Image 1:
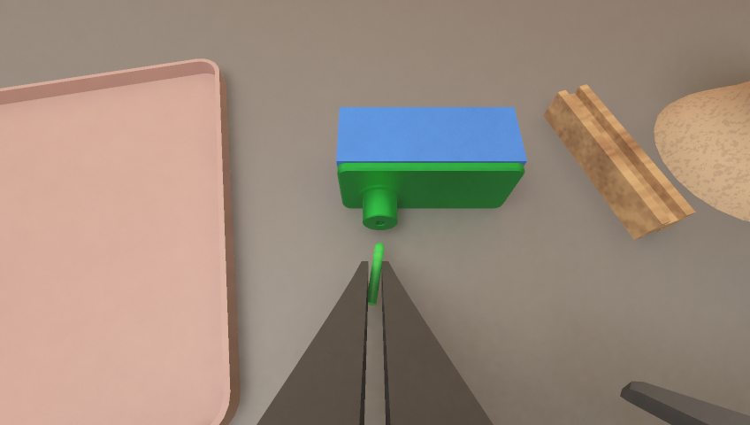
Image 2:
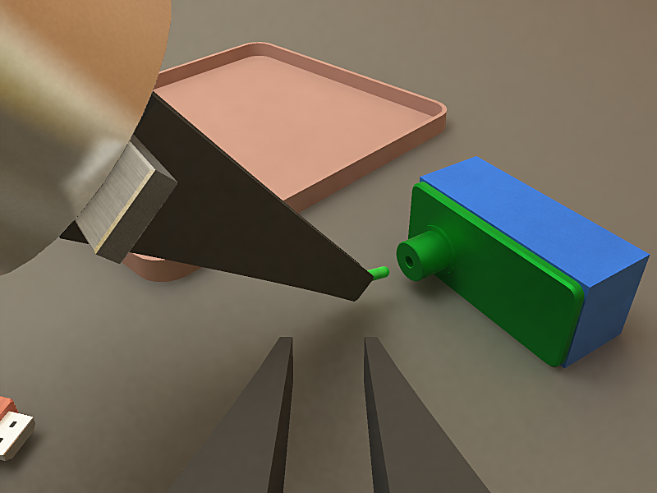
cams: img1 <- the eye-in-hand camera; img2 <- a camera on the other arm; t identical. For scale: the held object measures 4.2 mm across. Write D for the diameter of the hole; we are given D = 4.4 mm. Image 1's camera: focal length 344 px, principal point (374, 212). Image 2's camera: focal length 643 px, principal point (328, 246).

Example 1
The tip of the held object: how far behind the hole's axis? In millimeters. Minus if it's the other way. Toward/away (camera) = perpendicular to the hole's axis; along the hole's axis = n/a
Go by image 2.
0.0
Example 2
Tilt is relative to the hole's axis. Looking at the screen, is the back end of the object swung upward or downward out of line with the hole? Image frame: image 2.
upward
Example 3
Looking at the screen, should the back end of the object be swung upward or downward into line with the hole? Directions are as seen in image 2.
downward
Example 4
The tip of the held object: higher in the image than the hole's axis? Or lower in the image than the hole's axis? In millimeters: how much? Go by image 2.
0.0 mm
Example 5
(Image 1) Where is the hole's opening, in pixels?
(380, 223)
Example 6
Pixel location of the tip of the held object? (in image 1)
(380, 243)
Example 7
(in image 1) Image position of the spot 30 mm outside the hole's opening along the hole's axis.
(380, 289)
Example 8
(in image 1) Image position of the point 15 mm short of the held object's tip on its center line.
(375, 275)
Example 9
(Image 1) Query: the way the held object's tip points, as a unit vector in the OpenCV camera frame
[0.14, -0.86, 0.50]
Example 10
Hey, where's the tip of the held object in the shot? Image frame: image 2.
(388, 270)
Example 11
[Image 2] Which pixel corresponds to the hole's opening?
(408, 262)
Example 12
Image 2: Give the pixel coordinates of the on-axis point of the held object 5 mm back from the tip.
(376, 273)
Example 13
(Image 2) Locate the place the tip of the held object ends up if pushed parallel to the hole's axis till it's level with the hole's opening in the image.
(408, 261)
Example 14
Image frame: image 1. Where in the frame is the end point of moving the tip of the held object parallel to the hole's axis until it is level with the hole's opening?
(380, 223)
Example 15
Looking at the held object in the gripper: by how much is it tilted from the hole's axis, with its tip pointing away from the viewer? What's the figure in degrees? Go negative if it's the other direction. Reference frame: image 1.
3
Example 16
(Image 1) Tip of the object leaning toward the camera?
No
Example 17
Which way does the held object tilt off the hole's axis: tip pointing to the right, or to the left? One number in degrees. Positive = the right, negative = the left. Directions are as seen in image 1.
8
